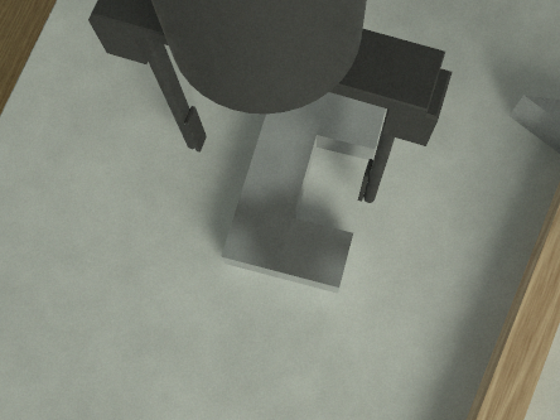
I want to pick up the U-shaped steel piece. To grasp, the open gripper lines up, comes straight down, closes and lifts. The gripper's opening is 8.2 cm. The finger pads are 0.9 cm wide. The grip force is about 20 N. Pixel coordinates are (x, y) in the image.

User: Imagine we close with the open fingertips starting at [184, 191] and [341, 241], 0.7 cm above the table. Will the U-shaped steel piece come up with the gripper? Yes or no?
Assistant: No
